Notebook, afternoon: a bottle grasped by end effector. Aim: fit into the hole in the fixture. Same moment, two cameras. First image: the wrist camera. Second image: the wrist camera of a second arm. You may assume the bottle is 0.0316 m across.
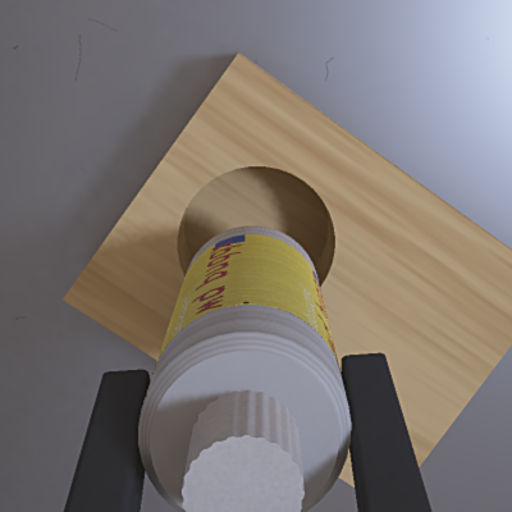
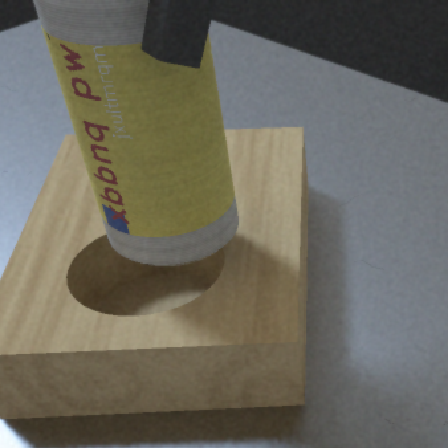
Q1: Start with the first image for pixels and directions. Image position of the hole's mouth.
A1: [256, 243]
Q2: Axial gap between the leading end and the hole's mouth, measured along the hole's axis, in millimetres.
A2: 7 mm
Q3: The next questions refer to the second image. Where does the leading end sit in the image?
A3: [175, 232]
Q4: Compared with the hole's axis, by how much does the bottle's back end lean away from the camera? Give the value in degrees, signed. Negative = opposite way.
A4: 0
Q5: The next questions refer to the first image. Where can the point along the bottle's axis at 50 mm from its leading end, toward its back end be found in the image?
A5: [247, 390]
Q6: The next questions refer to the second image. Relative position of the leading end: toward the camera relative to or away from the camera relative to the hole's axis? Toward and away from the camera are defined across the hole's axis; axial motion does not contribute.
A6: away
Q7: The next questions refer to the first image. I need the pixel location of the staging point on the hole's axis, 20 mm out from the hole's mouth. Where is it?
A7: [256, 269]
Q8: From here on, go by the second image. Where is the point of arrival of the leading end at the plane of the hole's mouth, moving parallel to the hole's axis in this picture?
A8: [181, 254]
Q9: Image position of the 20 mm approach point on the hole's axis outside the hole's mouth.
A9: [126, 195]
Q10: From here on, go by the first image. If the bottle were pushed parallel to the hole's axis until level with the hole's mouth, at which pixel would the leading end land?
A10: [251, 279]
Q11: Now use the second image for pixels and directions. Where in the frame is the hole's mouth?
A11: [146, 265]
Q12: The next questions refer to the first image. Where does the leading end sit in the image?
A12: [251, 288]
